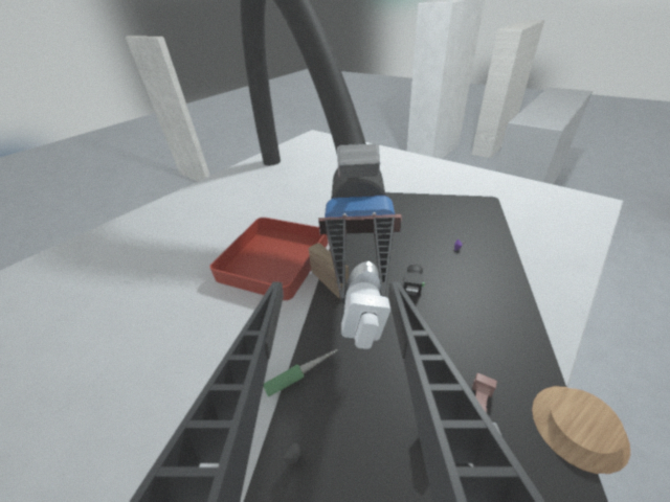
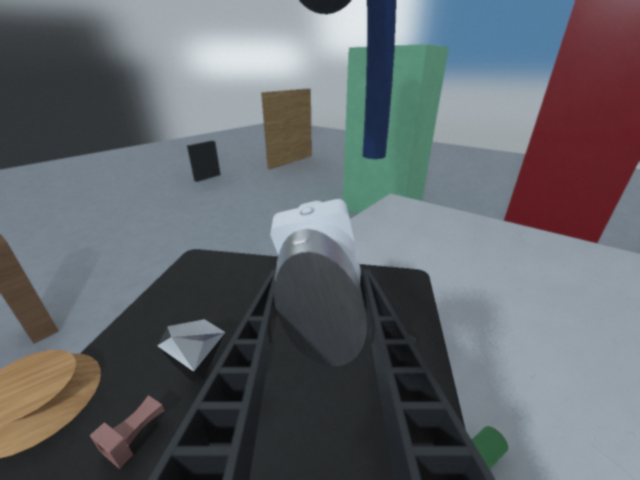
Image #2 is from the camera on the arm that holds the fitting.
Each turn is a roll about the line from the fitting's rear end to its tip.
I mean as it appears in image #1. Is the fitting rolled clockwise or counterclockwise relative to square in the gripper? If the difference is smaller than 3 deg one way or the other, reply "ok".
Clockwise
